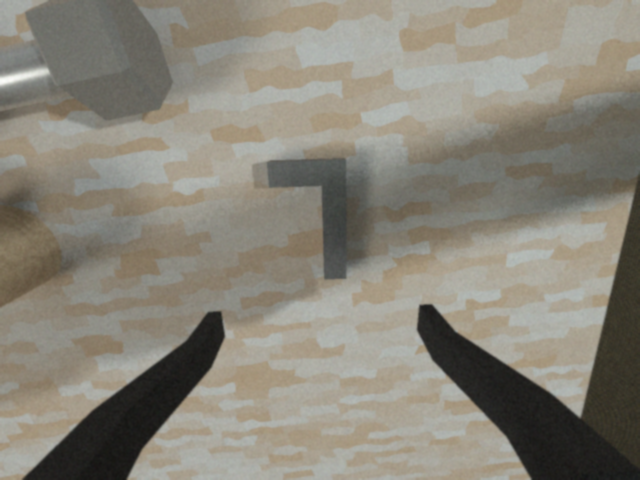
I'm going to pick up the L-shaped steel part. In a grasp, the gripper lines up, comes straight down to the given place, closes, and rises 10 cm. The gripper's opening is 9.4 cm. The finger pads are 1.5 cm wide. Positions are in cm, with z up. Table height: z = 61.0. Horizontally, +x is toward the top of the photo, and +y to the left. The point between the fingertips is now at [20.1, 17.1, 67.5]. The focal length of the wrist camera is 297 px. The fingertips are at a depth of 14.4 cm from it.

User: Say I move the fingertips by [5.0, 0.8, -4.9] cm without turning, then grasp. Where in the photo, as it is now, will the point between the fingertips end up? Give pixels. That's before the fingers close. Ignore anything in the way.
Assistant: [304, 197]

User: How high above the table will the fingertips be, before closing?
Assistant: 1.6 cm

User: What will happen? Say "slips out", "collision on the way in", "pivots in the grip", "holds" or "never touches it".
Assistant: never touches it

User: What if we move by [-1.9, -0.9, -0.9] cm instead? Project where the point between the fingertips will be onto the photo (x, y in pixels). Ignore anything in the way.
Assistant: [337, 340]

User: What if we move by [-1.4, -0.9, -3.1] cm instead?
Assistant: [335, 309]
